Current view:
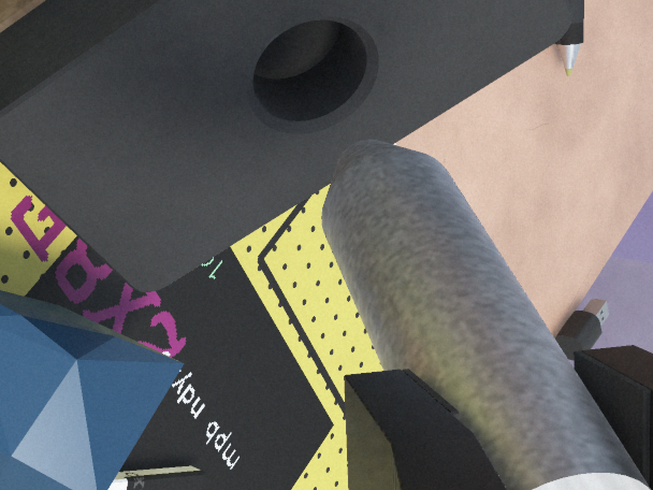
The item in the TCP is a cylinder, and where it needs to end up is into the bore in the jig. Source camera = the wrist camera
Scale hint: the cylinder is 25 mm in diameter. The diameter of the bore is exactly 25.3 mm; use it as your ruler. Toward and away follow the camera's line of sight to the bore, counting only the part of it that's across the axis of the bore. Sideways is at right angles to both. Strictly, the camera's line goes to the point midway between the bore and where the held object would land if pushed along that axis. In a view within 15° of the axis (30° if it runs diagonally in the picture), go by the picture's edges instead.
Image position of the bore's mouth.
[313, 77]

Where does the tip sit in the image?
[364, 164]

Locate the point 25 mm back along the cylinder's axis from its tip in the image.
[405, 240]

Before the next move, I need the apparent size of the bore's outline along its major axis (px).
121

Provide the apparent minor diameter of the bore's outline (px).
93

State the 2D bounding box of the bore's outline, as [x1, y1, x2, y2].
[256, 25, 369, 126]

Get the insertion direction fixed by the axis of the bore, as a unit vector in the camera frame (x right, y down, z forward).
[-0.22, -0.64, 0.74]

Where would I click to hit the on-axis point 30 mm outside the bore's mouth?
[361, 161]

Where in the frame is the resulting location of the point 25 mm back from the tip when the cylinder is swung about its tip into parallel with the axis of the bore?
[413, 249]

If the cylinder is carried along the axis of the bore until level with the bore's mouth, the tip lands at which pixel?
[316, 80]

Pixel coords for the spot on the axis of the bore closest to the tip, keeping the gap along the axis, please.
[361, 161]

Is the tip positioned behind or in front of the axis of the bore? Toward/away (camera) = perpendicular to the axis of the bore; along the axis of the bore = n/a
Behind

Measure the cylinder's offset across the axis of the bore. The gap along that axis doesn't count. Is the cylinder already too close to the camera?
No

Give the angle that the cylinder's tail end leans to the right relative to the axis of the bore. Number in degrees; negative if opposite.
-1.1

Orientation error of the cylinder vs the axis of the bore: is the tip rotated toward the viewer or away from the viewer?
Away

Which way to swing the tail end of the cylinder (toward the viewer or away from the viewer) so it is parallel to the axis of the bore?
Away
